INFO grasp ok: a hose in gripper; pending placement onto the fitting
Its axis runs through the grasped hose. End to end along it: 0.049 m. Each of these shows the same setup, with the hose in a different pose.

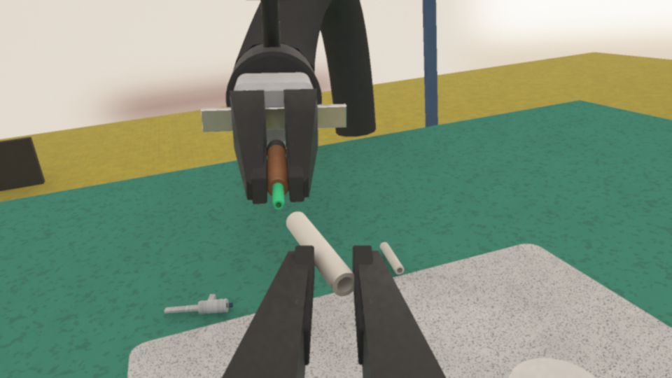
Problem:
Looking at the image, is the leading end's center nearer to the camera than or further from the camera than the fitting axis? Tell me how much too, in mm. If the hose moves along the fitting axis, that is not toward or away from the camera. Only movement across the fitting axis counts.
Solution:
2.7 mm further
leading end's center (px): (296, 221)
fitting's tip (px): (278, 205)
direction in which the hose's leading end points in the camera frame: [-0.38, -0.35, 0.85]
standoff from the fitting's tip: 10.7 mm

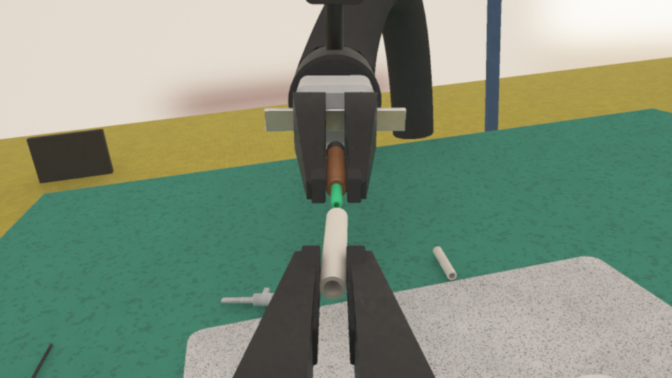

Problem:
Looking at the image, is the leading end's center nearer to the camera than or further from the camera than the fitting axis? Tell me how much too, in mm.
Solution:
1.1 mm nearer
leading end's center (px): (337, 216)
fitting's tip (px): (336, 205)
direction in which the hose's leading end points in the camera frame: [0.03, -0.40, 0.92]
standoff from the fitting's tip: 13.6 mm

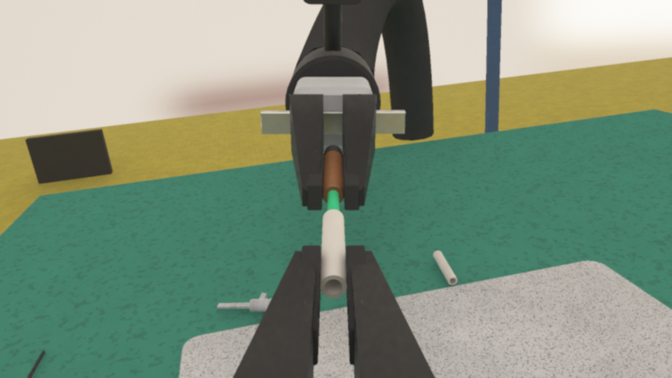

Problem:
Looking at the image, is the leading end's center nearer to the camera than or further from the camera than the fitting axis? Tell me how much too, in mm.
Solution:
0.0 mm
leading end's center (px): (333, 218)
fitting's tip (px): (333, 213)
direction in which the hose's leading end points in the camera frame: [-0.01, -0.38, 0.92]
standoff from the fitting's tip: 5.0 mm

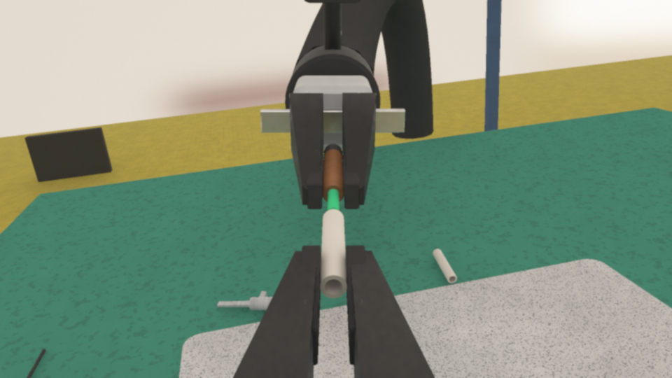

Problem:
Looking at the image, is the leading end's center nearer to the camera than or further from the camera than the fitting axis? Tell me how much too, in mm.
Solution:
0.2 mm further
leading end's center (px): (333, 218)
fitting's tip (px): (333, 211)
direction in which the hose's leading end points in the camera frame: [-0.01, -0.38, 0.92]
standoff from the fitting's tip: 5.8 mm

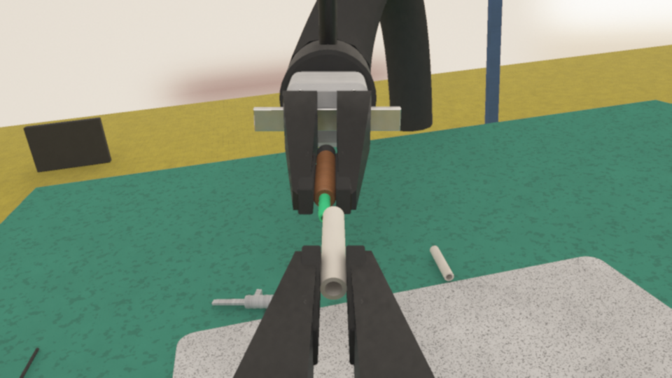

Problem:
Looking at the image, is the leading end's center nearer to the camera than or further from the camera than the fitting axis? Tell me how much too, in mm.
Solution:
1.4 mm nearer
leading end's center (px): (333, 215)
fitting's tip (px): (324, 218)
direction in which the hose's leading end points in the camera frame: [0.00, -0.42, 0.91]
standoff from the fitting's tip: 0.2 mm

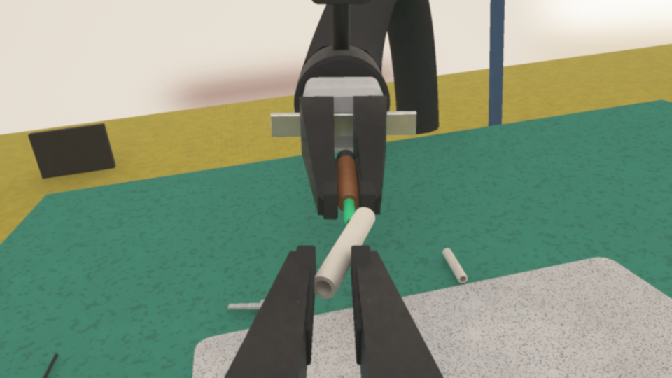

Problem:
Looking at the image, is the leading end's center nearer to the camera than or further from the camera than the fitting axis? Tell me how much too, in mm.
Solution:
4.3 mm nearer
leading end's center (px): (365, 216)
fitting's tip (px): (350, 222)
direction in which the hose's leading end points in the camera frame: [0.32, -0.41, 0.86]
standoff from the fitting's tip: 3.8 mm

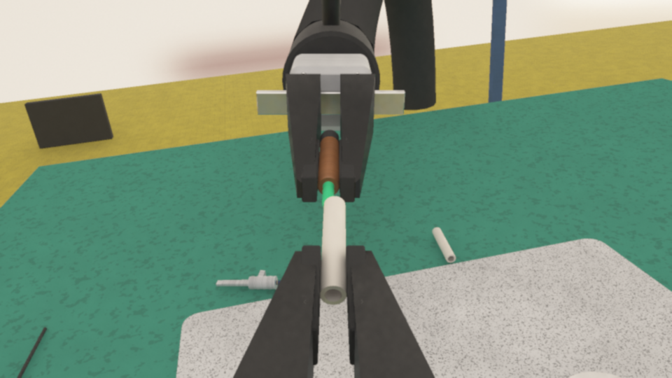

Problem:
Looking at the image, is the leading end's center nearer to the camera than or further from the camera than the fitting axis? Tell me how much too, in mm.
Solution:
2.8 mm nearer
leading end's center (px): (334, 204)
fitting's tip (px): (327, 206)
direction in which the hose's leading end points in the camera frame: [0.01, -0.56, 0.83]
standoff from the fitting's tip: 3.1 mm

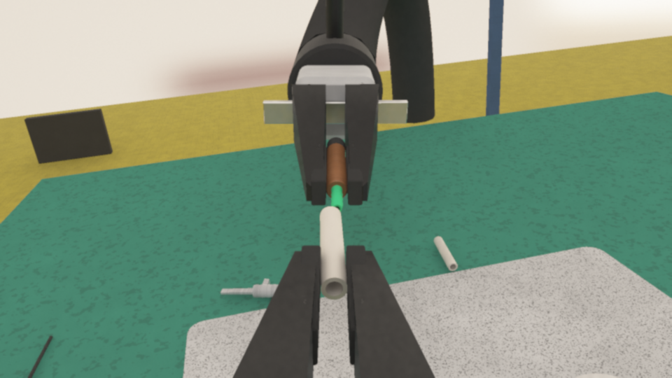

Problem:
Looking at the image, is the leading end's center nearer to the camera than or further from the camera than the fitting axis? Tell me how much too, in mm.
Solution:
1.5 mm nearer
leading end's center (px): (330, 215)
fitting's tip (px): (337, 209)
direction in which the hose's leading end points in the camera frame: [-0.03, -0.42, 0.91]
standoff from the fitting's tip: 8.4 mm
